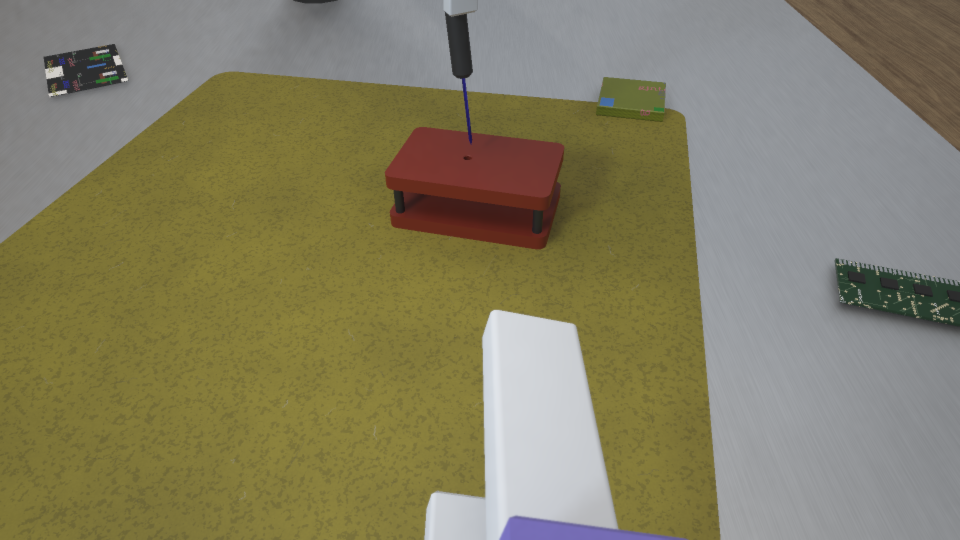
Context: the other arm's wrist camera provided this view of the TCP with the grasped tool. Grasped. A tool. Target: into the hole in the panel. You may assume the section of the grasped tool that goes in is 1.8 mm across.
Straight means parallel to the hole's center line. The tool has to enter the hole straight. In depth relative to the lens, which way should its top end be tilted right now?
Toward the lens

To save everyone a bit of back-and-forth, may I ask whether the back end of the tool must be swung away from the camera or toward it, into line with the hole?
Toward

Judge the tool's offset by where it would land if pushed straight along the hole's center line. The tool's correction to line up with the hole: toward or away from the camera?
Toward

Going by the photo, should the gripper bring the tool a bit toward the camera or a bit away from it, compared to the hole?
A bit toward the camera, 2.7 mm.

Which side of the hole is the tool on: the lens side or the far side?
the far side

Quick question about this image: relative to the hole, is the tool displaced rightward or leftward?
It's displaced rightward.

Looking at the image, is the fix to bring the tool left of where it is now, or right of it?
The fix is to bring it left.

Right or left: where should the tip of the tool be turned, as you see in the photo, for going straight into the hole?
left

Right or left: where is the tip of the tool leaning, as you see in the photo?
right

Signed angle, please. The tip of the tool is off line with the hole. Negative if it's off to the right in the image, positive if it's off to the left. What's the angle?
-5°
